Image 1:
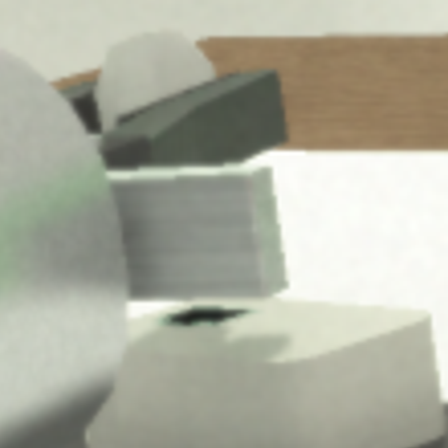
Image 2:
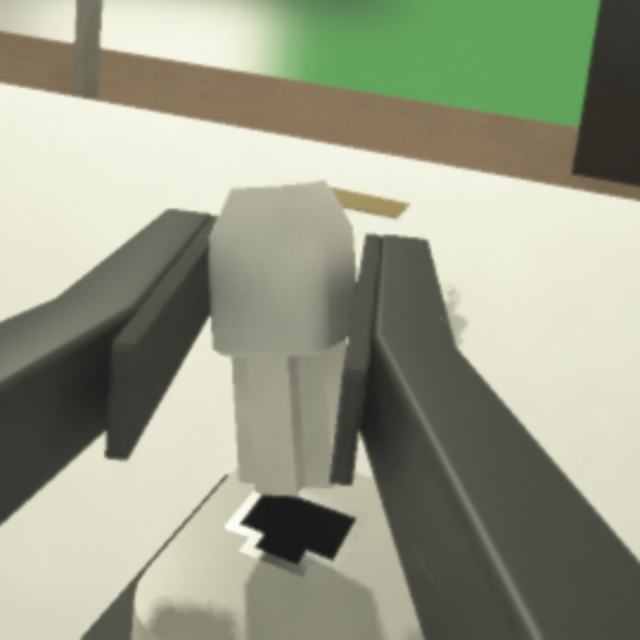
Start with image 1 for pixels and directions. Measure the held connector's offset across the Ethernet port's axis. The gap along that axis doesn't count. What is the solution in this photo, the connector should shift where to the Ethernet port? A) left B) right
B
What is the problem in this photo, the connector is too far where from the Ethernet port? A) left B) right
A
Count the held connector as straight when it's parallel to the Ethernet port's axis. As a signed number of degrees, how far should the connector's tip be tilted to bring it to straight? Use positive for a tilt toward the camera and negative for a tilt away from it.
-18°
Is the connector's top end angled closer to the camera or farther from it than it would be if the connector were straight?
It's angled farther from the camera.
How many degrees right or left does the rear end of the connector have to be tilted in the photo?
3° right.
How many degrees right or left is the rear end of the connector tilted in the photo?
3° left.
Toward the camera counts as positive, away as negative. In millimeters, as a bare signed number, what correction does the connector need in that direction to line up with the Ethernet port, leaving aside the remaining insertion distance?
-1
